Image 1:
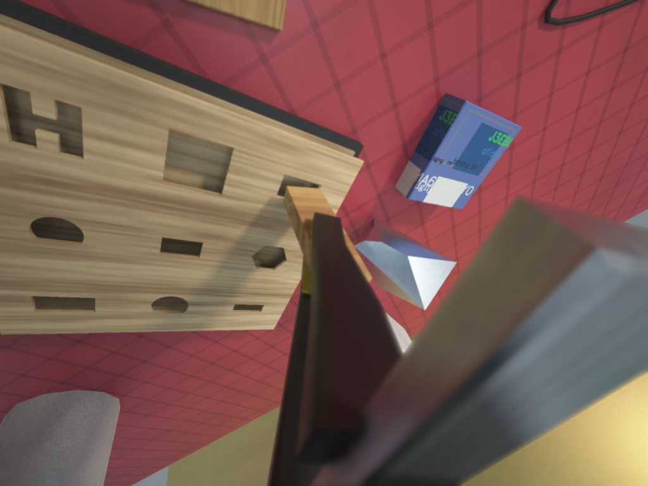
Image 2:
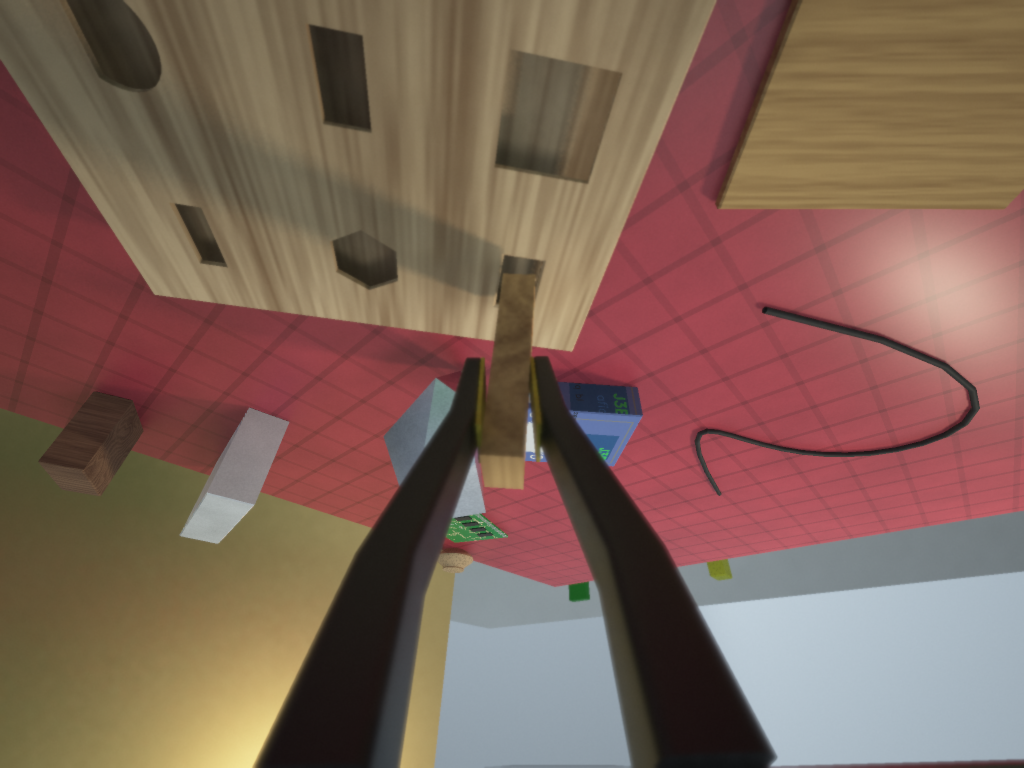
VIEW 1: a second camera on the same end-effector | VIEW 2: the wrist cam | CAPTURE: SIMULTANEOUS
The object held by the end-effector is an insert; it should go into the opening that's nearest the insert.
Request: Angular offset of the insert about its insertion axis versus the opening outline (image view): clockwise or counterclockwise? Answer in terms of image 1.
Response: counterclockwise
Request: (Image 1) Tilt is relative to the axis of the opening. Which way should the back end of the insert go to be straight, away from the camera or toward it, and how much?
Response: Toward the camera, 3 degrees.
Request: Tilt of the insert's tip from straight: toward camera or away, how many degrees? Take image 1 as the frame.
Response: Toward, 3°
